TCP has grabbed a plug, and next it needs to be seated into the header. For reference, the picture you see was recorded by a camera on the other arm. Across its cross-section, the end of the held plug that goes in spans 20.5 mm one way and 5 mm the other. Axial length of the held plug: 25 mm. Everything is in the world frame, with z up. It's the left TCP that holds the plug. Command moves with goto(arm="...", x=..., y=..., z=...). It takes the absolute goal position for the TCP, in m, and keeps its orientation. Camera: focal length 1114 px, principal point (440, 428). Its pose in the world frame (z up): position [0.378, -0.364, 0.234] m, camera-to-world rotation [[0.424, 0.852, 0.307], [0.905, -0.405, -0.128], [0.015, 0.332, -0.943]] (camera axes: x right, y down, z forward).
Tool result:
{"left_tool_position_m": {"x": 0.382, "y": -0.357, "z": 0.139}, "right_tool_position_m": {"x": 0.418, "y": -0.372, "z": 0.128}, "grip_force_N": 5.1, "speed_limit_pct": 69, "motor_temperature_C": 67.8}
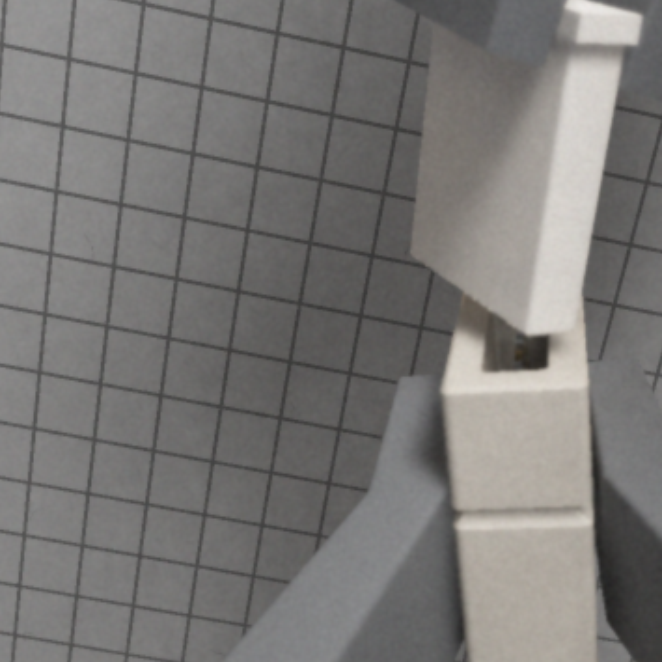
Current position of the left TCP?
{"x": 0.382, "y": -0.357, "z": 0.139}

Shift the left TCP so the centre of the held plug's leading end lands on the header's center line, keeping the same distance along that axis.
goto(arm="left", x=0.383, y=-0.355, z=0.139)
